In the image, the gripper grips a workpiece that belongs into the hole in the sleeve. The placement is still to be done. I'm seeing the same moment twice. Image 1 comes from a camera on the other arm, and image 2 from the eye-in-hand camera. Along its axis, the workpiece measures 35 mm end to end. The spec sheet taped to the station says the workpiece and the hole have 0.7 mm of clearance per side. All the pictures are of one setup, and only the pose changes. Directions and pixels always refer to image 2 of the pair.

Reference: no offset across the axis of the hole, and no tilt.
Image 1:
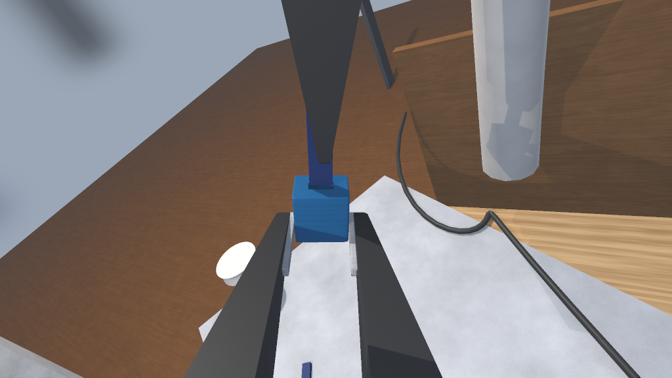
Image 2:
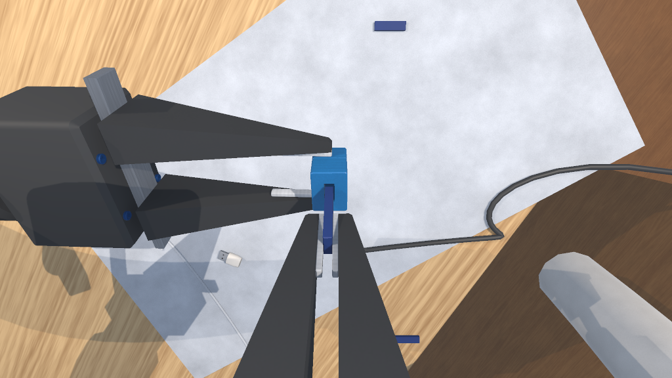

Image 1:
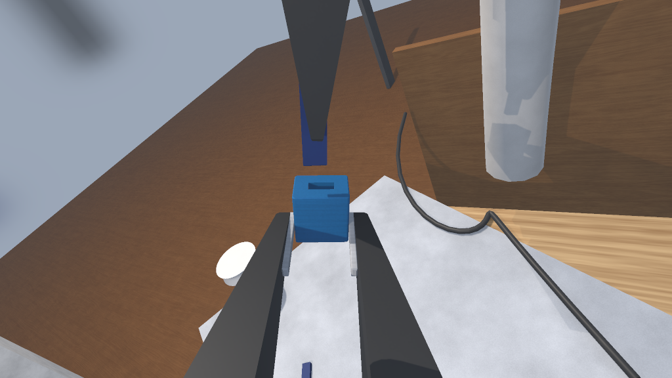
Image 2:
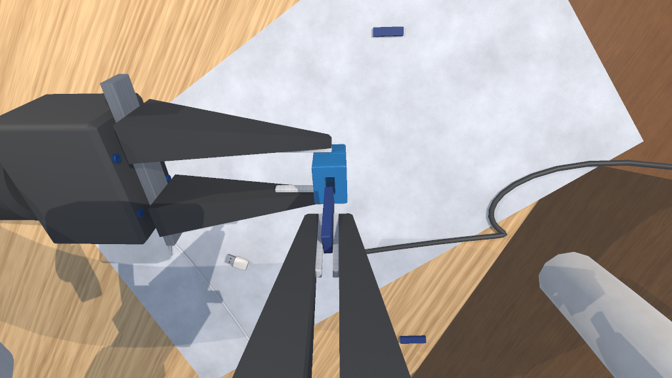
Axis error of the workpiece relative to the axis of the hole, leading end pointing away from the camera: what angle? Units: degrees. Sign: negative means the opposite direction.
0
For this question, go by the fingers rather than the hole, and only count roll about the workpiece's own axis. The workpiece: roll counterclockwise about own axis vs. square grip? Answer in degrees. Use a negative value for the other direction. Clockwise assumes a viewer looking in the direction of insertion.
5
